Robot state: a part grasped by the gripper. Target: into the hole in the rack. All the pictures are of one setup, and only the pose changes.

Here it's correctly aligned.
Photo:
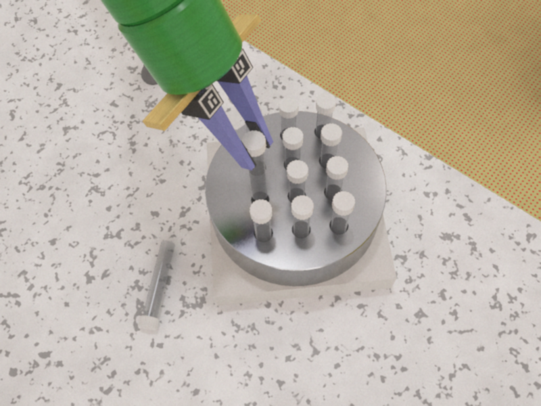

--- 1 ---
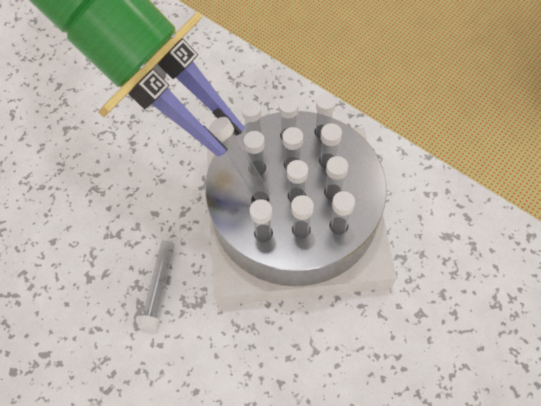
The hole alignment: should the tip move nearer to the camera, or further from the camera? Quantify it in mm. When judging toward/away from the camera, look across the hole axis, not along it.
Further, 1.7 mm
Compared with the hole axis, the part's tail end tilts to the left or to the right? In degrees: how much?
Left, 19.3 deg
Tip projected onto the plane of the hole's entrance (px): x=263, y=201

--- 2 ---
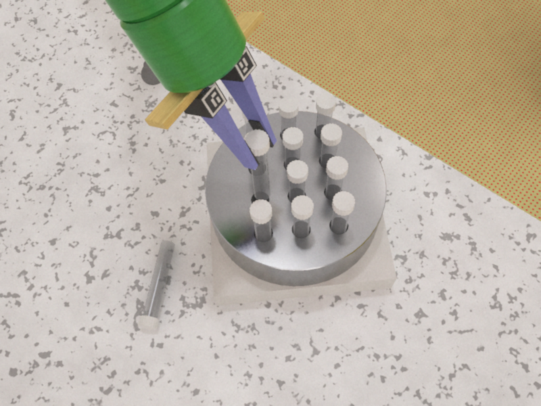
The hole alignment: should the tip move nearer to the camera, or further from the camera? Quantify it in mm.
Further, 2.3 mm
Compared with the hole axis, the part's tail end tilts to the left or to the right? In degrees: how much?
0.0 deg
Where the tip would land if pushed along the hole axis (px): x=263, y=201

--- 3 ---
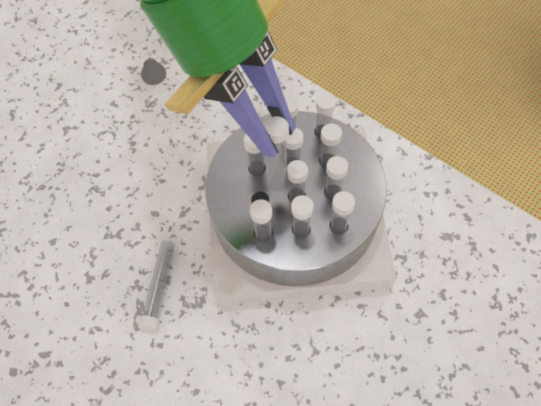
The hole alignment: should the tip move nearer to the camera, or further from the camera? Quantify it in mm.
Nearer, 0.3 mm
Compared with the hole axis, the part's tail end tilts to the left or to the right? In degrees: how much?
Right, 0.3 deg
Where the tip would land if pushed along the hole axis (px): x=278, y=198

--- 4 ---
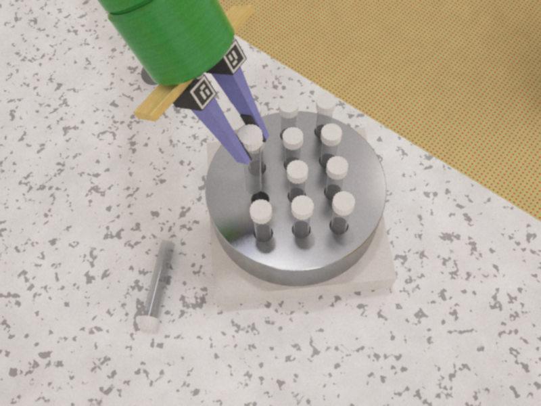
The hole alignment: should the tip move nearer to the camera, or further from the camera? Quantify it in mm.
Nearer, 3.6 mm
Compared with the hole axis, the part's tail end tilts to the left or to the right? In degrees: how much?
Right, 1.8 deg
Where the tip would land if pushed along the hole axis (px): x=254, y=196
